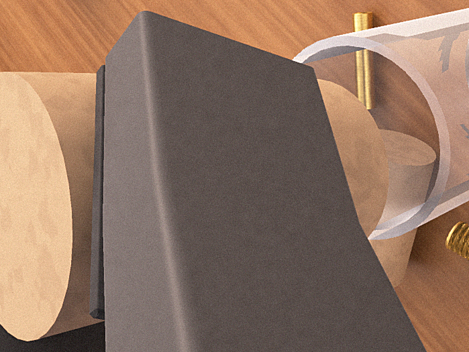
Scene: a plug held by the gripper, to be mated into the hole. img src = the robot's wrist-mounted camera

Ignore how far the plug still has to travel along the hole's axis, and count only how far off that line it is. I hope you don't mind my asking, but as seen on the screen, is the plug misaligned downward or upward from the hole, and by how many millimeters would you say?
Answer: Downward, 2.0 mm

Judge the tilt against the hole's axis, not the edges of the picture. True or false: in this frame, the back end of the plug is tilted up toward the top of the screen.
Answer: True

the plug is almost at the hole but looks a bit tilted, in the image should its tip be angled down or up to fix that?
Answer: its tip should be angled up.

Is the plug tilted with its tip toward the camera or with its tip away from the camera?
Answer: It's tilted 2° with its tip toward the camera.
